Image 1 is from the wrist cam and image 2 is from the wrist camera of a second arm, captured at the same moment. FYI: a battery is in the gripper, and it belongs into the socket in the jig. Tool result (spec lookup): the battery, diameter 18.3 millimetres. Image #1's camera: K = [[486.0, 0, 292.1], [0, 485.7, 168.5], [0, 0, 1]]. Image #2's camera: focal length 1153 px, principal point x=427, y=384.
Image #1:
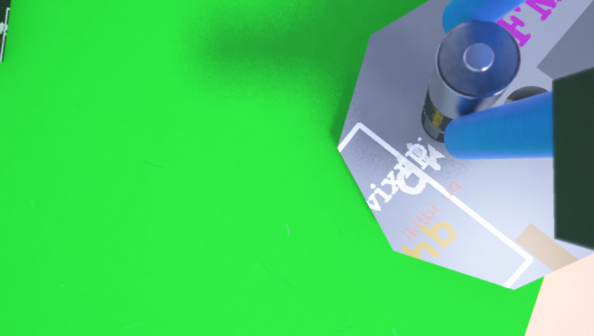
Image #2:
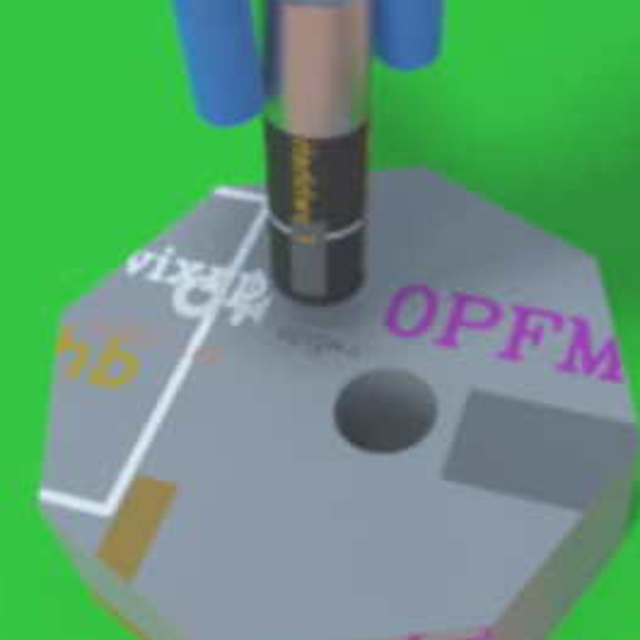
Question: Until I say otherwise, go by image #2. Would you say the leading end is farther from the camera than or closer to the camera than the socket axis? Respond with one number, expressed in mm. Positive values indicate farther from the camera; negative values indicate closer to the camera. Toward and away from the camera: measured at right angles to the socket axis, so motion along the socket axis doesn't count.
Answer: 28.2
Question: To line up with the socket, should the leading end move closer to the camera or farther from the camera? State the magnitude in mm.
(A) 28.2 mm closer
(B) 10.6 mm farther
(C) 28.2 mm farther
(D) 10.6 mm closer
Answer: A
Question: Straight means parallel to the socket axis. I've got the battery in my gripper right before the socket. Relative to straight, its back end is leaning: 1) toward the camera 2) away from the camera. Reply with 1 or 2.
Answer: 2
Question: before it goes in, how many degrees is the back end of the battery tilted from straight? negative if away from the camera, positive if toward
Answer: -1.6°
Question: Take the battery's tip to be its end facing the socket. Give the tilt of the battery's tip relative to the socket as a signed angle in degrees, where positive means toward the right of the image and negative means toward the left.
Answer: -6.7°
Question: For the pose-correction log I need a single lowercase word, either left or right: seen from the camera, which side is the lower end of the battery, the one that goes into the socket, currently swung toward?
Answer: left
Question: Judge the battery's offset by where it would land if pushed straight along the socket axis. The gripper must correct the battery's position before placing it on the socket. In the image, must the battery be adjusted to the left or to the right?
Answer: To the right
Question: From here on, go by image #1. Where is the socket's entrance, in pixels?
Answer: x=530, y=113
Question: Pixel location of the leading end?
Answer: x=447, y=118
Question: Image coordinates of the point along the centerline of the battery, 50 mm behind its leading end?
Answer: x=468, y=77
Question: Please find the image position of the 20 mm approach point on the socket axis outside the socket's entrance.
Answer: x=547, y=107
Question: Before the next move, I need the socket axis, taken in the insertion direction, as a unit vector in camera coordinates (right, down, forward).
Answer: [0.21, -0.02, 0.98]
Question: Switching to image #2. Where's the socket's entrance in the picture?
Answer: x=385, y=409
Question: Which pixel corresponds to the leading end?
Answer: x=318, y=273
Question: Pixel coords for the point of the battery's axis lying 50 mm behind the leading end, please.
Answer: x=316, y=55
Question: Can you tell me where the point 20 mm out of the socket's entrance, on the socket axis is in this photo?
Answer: x=377, y=343
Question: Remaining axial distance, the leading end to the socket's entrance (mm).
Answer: 8.7 mm
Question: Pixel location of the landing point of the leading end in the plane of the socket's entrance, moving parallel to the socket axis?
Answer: x=323, y=302
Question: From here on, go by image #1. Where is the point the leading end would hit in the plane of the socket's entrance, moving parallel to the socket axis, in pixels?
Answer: x=445, y=120
